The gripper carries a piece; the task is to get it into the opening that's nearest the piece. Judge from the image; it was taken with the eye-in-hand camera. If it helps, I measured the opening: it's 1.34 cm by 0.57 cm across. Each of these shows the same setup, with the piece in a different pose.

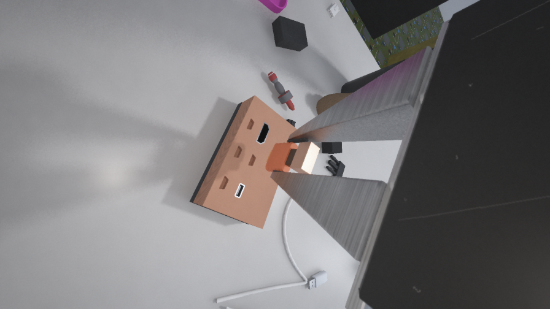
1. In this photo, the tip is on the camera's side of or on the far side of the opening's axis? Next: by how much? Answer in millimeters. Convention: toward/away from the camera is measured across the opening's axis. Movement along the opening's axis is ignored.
Far side, 4 mm
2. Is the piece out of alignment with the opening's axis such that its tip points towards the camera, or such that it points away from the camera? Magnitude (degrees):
Away, 3°
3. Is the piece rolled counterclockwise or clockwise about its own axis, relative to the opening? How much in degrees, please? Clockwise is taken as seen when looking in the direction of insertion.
Counterclockwise, 1°
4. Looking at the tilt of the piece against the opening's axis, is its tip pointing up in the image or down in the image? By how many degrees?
Up, 5°
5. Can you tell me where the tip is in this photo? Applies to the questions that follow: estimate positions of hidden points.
(270, 157)

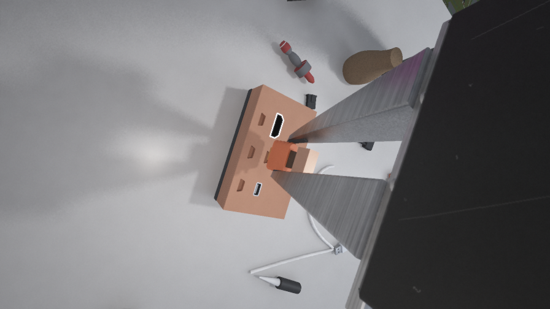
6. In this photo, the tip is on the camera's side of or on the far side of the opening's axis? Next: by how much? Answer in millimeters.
Camera's side, 3 mm
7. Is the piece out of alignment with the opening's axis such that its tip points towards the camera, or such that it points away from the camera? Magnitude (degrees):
Towards, 7°
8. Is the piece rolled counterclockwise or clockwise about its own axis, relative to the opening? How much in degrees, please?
0°
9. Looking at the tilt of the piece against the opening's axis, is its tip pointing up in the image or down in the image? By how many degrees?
Up, 1°
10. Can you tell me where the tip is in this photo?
(270, 154)

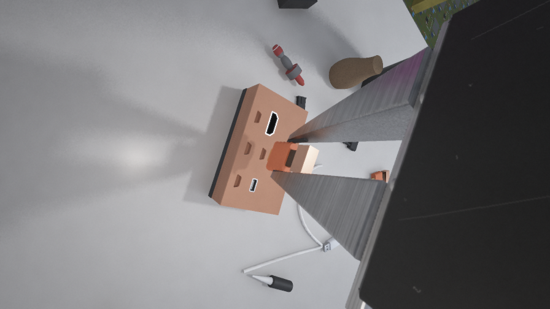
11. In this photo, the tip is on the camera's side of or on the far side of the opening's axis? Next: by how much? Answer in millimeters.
Camera's side, 2 mm
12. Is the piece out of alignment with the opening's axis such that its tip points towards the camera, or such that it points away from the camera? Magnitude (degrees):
0°
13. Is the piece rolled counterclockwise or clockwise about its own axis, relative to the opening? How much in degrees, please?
Clockwise, 4°
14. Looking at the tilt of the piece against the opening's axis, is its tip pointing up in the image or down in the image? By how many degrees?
0°
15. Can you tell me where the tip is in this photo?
(271, 155)

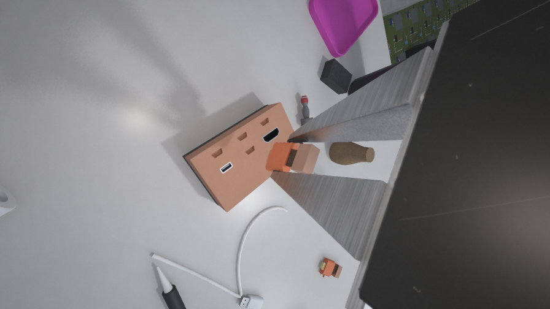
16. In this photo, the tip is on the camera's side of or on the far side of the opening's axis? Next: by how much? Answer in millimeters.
Camera's side, 1 mm
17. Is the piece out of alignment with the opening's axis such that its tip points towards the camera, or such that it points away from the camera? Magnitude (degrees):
Towards, 3°
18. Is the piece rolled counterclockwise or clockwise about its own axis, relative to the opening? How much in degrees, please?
Counterclockwise, 32°
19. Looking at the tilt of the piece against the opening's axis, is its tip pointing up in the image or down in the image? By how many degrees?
Down, 2°
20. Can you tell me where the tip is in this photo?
(270, 156)
